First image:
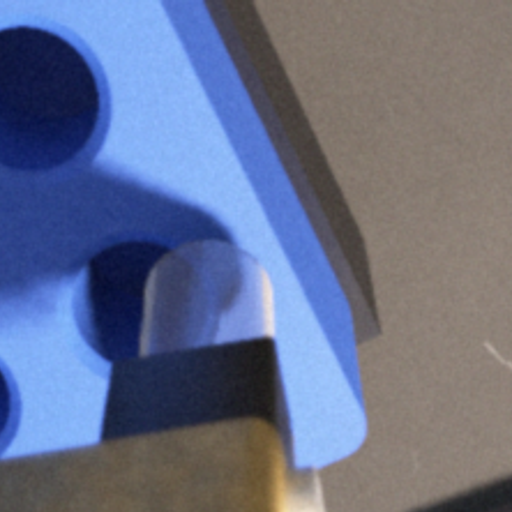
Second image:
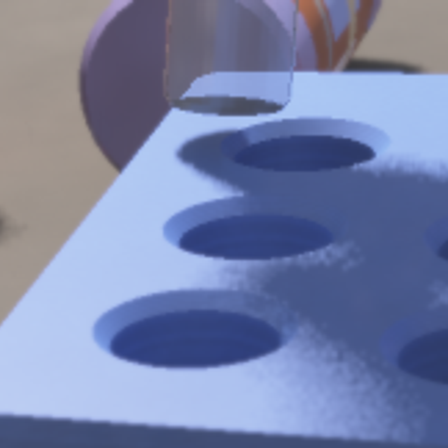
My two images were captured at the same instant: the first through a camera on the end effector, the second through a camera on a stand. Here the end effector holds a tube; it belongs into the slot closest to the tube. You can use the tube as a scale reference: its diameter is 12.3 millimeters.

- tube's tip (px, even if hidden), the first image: [208, 293]
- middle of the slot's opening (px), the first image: [138, 311]
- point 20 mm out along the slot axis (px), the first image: [123, 388]
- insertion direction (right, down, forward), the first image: [0.02, -0.47, 0.88]
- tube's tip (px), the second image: [226, 105]
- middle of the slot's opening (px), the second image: [304, 143]
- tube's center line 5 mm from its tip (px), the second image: [230, 52]
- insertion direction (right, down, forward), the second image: [0.08, 0.85, 0.52]
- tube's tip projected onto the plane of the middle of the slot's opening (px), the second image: [227, 140]
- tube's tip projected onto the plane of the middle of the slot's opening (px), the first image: [209, 282]
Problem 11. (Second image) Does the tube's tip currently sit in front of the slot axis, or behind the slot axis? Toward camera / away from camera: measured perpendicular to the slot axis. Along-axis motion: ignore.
behind
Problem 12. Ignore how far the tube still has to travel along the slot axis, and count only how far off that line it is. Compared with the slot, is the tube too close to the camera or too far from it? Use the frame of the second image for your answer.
Too far
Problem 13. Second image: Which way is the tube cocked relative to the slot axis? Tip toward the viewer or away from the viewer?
toward
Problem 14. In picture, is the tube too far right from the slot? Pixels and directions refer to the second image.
No
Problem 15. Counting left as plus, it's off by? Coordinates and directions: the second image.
7.5 mm
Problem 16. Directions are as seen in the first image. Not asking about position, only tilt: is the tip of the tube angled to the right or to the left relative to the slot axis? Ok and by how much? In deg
2 deg left
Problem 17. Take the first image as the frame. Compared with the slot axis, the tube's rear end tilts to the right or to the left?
right
